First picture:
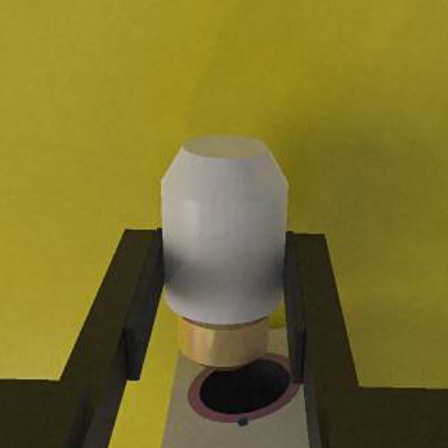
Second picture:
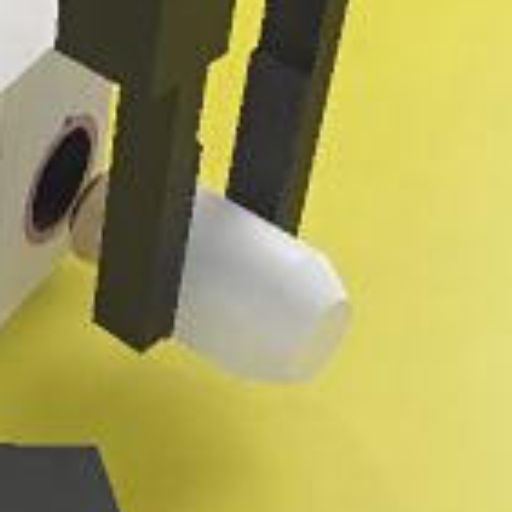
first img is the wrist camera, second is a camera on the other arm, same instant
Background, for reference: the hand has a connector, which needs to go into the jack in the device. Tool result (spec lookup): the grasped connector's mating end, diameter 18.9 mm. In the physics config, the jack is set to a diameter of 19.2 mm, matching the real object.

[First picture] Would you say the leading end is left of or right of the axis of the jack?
left
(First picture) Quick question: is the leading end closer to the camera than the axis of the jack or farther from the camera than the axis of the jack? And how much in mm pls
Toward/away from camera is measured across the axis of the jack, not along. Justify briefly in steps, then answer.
The first picture: leading end at [223, 353], jack at [244, 384]
The second picture: leading end at [95, 204], jack at [61, 180]
Let g be the gap along the axis, d the offset away from the first picture's camera, and s the offset to the right in the first picture
s ≈ -2.8 mm
In the first picture it looks 7.4 mm out along the axis: 0.82 g + 0.57 d + 0.01 s = 7.4
In the second picture it looks 1.6 mm across the axis (down is positive): 0.63 d + 0.78 s = 1.6
Solving: g = 4.9 mm, d = 6.0 mm
So: 6.0 mm farther
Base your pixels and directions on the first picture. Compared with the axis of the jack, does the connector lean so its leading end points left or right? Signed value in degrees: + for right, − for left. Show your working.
Leading end at [223, 353]
30 mm back along its center line: [224, 221]
If it were straight, that would be at [193, 223]
The difference has a component of 31.2 px right
At about 5.19 px/mm, that's 31.2 / 5.19 = 6.0 mm
Its back end leans asin(6.0 / 30) = 12° that way, so its leading end points left
So: -12
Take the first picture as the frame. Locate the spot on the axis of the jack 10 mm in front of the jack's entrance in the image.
[235, 344]
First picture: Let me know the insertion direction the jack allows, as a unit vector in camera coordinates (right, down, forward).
[0.18, 0.89, 0.43]
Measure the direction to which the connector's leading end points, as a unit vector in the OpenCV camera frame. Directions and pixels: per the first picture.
[-0.02, 0.90, 0.43]
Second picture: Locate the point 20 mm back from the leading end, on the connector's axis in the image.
[190, 262]
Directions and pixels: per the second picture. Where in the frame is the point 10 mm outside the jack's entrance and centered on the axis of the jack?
[114, 202]
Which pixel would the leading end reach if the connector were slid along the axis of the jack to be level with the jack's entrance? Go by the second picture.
[70, 193]
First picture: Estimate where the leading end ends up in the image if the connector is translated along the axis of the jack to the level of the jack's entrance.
[228, 372]
